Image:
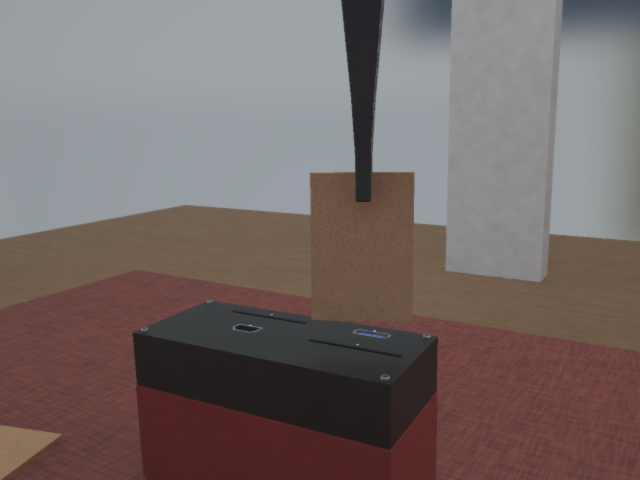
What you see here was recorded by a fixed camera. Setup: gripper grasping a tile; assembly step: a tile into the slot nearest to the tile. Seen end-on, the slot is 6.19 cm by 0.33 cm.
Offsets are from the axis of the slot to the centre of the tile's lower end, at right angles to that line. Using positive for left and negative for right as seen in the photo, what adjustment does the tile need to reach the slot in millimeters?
+5 mm
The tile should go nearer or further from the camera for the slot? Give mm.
Nearer, 4 mm.
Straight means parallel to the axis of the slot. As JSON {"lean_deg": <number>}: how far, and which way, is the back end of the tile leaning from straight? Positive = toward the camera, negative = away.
{"lean_deg": -3}
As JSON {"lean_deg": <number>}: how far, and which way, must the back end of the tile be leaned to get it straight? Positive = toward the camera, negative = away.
{"lean_deg": 3}
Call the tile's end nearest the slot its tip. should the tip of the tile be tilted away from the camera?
yes
